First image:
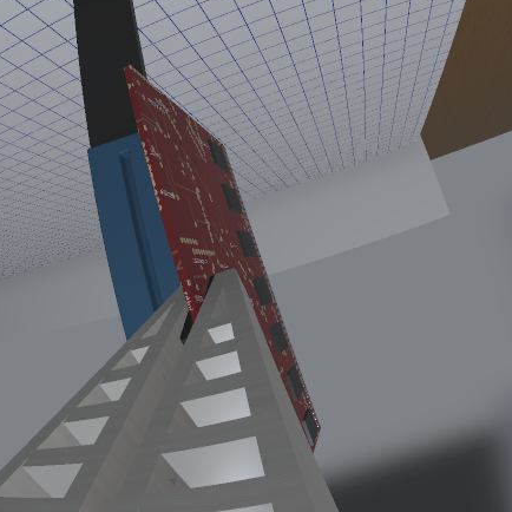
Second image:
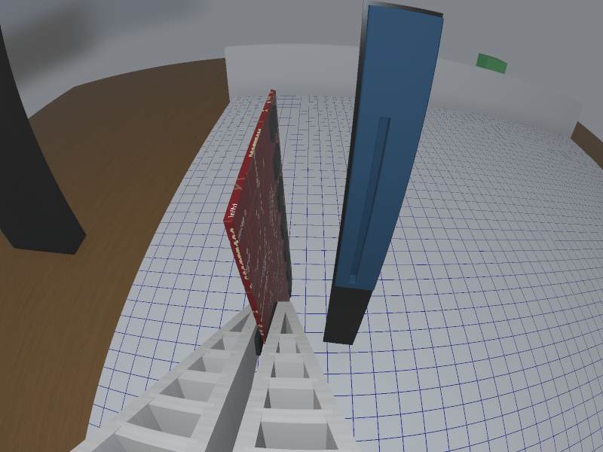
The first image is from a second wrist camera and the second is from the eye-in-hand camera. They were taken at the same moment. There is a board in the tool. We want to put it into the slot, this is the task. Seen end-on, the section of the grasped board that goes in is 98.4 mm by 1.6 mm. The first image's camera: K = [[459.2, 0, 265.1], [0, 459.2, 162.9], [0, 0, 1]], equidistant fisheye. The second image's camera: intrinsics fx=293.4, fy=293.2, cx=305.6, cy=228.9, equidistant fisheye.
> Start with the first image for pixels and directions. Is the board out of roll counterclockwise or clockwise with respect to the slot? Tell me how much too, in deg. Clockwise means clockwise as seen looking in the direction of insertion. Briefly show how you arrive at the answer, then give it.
Across its leading end, its midline runs from (224, 153) to (316, 421)
Matched to the slot, that would run from (229, 151) to (310, 423)
So it's rolled about 2° counterclockwise
So: Counterclockwise, 2°
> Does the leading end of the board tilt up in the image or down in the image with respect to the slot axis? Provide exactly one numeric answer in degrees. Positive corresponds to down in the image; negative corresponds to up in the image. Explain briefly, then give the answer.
Leading end at (268, 287)
50 mm back along its center line: (221, 297)
If it were straight, that would be at (250, 286)
The difference has a component of 11.6 px down in the image
At about 4.71 px/mm, that's 11.6 / 4.71 = 2.5 mm
Its back end leans asin(2.5 / 50) = 3° that way, so its leading end points up in the image
So: -3
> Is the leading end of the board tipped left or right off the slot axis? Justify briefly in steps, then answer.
Leading end at (268, 287)
50 mm back along its center line: (221, 297)
If it were straight, that would be at (250, 286)
The difference has a component of 30.2 px left
At about 4.72 px/mm, that's 30.2 / 4.72 = 6.4 mm
Its back end leans asin(6.4 / 50) = 7° that way, so its leading end points right
So: Right
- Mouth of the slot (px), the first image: (153, 289)
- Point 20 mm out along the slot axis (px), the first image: (131, 288)
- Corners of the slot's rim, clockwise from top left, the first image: (118, 154), (128, 151), (198, 428), (188, 430)
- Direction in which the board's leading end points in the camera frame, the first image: [0.21, 0.21, 0.95]
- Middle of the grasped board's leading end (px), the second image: (283, 198)
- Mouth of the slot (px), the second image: (366, 220)
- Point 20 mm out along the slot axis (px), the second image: (365, 253)
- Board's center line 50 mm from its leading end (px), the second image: (272, 296)
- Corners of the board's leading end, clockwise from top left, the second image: (271, 96), (276, 95), (291, 265), (288, 265)
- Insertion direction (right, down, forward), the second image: [0.15, -0.70, 0.70]
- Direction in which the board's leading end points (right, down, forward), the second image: [0.01, -0.70, 0.71]
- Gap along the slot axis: 2.7 mm
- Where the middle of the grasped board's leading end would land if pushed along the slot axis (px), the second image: (284, 195)
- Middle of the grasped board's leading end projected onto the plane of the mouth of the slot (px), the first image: (269, 287)
